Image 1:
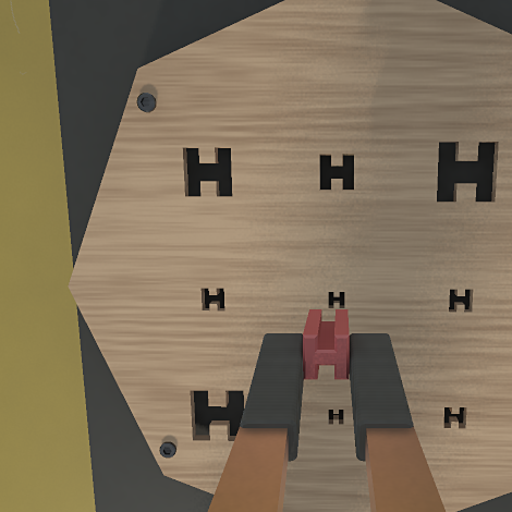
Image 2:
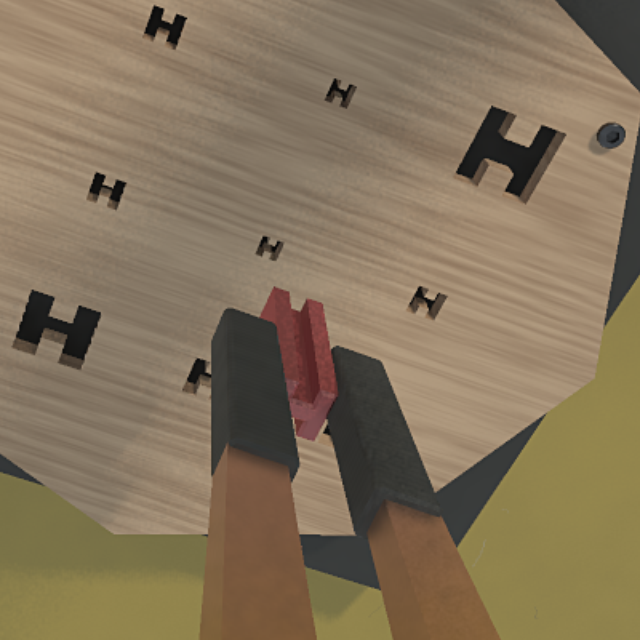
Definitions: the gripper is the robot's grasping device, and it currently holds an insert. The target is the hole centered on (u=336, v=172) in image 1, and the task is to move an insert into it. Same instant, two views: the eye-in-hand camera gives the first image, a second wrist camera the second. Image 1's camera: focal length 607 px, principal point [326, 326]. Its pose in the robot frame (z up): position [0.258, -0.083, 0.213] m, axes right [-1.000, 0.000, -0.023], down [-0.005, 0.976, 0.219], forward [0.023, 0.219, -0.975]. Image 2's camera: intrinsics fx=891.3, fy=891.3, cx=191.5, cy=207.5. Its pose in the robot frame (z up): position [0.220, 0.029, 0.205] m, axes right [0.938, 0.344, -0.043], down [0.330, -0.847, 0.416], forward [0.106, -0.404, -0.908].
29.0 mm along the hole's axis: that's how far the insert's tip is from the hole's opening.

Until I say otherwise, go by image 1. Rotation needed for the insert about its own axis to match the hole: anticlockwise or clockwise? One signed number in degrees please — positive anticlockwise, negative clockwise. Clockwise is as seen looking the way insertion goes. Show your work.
Across its tip, its midline runs from [311, 327] to [345, 327]
Matched to the hole, that would run from [311, 327] to [345, 327]
So it's rolled about 0°
Answer: 0

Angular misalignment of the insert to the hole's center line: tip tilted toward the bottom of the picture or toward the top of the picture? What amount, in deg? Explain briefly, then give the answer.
Tip at [328, 327]
20 mm back along its center line: [326, 347]
If it were straight, that would be at [326, 347]
The difference has a component of 0.0 px toward the bottom of the picture
At about 4.35 px/mm, that's 0.0 / 4.35 = 0.0 mm
Its back end leans asin(0.0 / 20) = 0° that way
Answer: 0°

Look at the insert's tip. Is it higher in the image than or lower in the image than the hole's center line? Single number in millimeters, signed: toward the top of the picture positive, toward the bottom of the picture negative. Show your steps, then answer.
Tip at [328, 327], hole at [336, 172]
Gap along the axis ≈ 29.0 mm
Pushed straight in, it lands at [330, 306]
Its miss has a component of 134.1 px toward the bottom of the picture
Scale that way ≈ 3.42 px/mm
Offset = 134.1 / 3.42 = 39.2 mm
Answer: -39.2
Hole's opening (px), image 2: [209, 381]
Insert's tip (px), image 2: [287, 314]
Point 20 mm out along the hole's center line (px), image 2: [206, 436]
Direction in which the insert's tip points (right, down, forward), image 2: [0.04, -0.42, 0.91]
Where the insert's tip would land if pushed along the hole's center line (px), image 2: [280, 243]
